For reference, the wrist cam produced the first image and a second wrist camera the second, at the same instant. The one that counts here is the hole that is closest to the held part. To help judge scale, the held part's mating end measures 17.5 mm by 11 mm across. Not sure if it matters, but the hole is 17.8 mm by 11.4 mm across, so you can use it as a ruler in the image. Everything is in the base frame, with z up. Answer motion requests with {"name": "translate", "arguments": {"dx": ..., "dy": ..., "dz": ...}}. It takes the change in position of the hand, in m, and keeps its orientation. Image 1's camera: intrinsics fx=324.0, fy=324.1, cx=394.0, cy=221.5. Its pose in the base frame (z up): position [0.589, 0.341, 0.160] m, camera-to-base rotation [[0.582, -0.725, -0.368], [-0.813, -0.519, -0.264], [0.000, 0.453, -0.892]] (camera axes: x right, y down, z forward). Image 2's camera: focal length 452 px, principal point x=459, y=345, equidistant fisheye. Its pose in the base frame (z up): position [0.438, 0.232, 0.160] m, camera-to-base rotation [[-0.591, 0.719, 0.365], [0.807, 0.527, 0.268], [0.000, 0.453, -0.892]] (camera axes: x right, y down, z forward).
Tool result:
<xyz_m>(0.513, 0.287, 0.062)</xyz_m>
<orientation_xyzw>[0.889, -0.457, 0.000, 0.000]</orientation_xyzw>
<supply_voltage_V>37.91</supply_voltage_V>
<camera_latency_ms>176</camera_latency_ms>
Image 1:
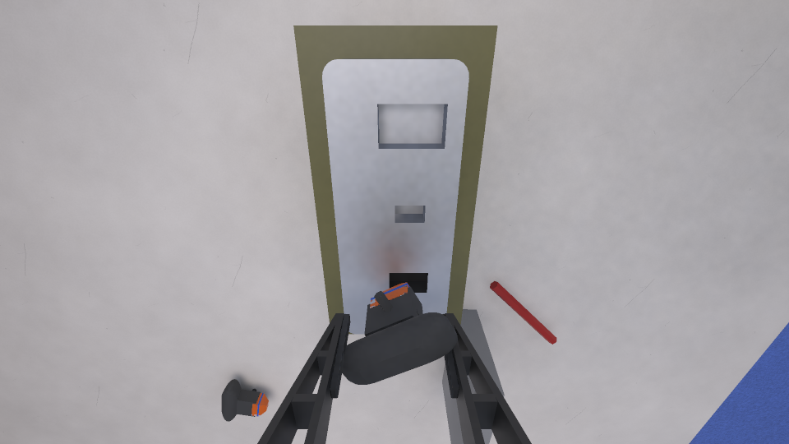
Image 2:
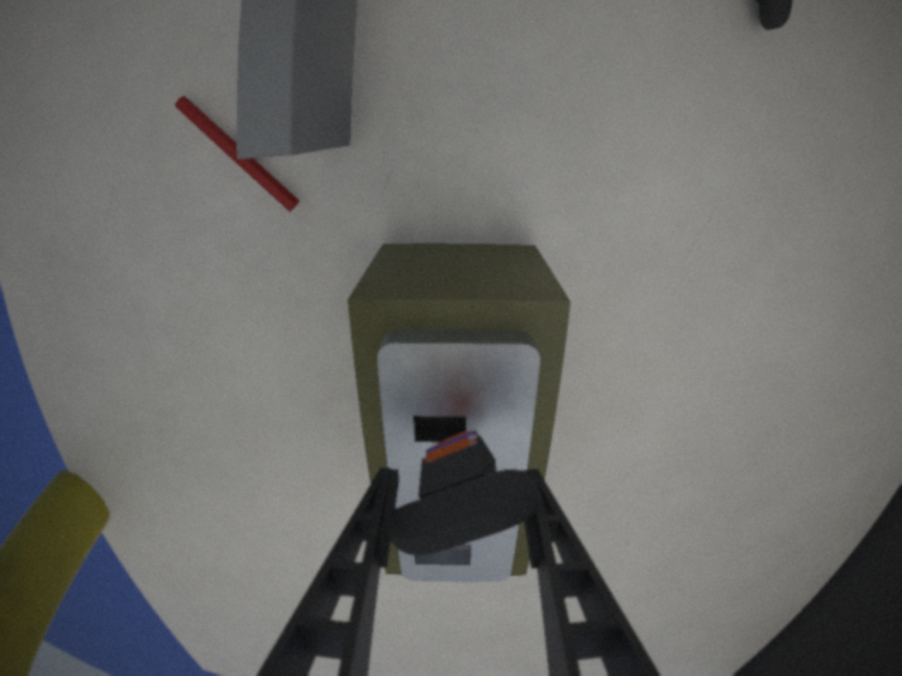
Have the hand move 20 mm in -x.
{"name": "translate", "arguments": {"dx": -0.020, "dy": 0.000, "dz": 0.000}}
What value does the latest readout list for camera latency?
176 ms
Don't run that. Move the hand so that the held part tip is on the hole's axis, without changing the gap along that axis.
{"name": "translate", "arguments": {"dx": 0.004, "dy": -0.005, "dz": 0.000}}
